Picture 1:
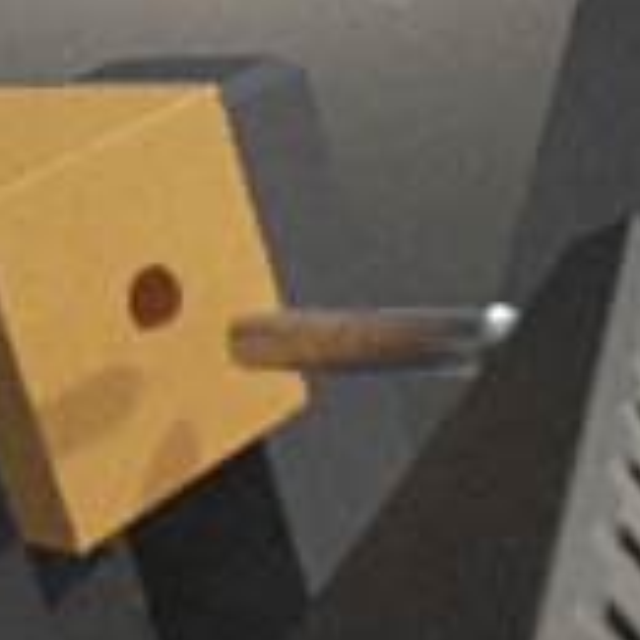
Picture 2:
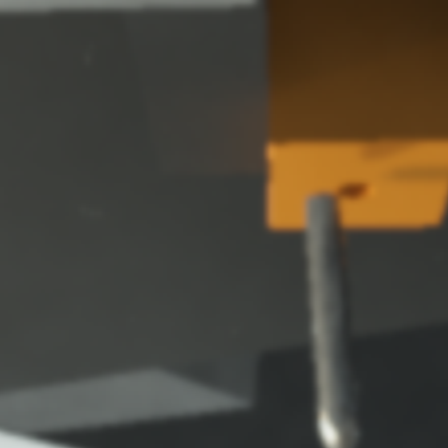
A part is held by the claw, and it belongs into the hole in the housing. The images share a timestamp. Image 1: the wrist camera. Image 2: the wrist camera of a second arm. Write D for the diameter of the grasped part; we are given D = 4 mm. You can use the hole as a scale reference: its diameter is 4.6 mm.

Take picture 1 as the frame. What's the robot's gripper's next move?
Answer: Tilt the part's back end 4° toward the bottom of the picture and 5° to the far side, pivoting on its leading end. Move the part 2.1 mm toward the top of the picture and 6.0 mm to the near side. Then guide it straight in.
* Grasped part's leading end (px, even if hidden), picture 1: (247, 341)
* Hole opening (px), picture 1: (154, 299)
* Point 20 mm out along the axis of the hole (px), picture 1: (376, 319)
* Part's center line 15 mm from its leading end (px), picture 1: (397, 341)
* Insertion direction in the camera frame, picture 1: [-0.76, -0.01, 0.65]
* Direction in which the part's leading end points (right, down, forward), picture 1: [-0.71, 0.06, 0.70]
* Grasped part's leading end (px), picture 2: (322, 196)
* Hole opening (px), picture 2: (355, 191)
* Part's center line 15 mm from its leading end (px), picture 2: (332, 326)
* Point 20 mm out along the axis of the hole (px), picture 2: (362, 354)
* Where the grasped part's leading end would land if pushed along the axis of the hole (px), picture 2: (321, 174)
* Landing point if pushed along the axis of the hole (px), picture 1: (220, 338)
